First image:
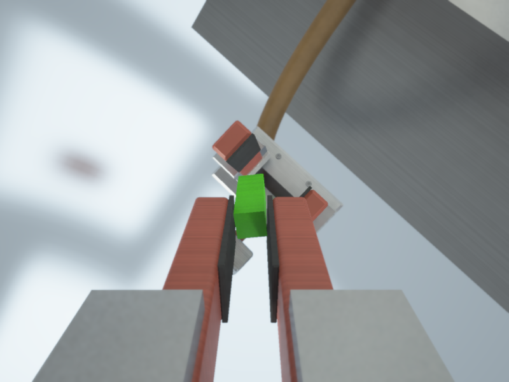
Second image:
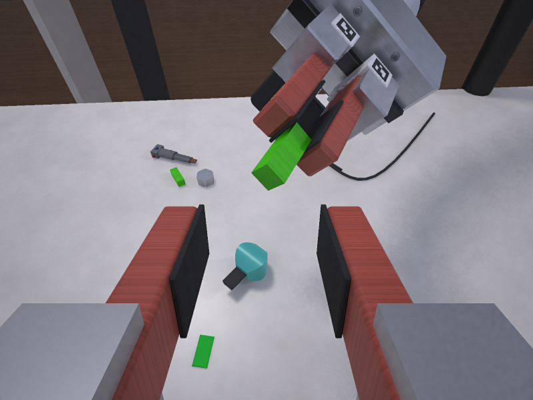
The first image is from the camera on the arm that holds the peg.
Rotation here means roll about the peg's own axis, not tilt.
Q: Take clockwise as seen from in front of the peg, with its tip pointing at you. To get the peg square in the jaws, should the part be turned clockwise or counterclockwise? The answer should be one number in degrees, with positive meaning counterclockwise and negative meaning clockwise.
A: 6.4
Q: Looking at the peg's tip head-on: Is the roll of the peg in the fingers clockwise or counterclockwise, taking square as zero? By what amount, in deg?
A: Clockwise, 6.4°
